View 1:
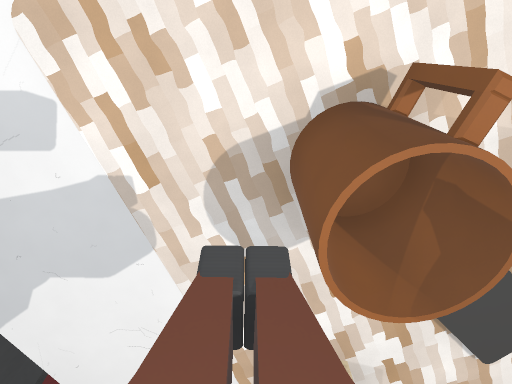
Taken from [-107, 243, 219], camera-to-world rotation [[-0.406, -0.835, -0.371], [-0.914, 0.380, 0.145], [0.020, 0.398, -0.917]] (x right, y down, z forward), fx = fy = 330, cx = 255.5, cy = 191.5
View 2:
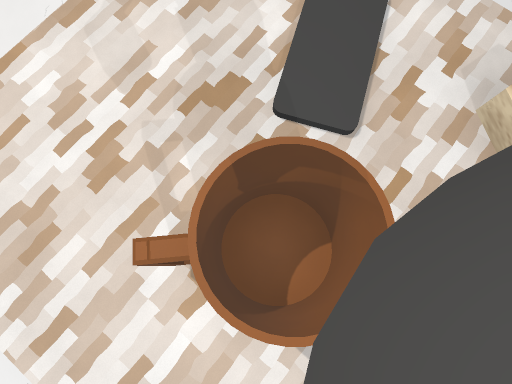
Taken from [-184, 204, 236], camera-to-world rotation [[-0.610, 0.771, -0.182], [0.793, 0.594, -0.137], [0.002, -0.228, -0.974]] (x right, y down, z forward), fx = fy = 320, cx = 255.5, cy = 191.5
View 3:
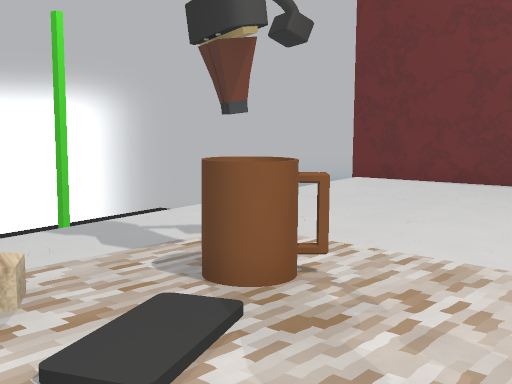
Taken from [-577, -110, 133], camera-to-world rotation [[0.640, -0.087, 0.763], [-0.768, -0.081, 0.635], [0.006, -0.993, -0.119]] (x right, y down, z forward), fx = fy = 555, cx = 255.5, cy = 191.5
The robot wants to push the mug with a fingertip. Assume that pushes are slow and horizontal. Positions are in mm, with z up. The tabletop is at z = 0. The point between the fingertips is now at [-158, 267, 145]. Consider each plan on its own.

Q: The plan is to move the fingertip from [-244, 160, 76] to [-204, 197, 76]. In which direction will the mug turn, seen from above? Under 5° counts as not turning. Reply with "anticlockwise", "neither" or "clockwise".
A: neither

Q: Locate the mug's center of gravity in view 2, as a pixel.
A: [270, 244]

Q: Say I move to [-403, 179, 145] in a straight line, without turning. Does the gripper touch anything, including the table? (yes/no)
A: no
